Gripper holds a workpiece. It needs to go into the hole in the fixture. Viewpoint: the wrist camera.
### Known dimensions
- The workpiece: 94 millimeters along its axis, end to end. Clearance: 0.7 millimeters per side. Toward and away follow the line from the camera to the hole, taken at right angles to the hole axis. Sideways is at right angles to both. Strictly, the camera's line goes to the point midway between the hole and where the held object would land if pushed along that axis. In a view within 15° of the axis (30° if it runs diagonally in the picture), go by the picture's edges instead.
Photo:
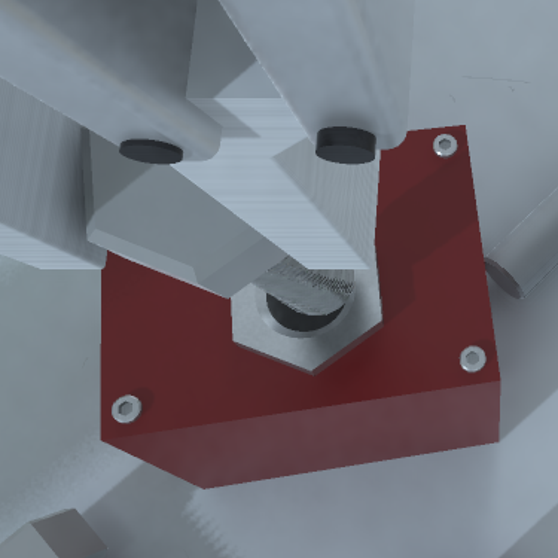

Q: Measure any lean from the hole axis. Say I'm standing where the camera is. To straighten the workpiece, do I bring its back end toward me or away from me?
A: Away
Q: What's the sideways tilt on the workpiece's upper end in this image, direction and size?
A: Left, 5.1°
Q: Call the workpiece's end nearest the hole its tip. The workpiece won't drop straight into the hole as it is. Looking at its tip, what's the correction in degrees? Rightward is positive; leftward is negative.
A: -5.1°
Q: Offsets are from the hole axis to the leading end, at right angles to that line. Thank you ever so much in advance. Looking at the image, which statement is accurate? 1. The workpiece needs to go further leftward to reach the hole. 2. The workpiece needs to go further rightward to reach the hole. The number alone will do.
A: 1
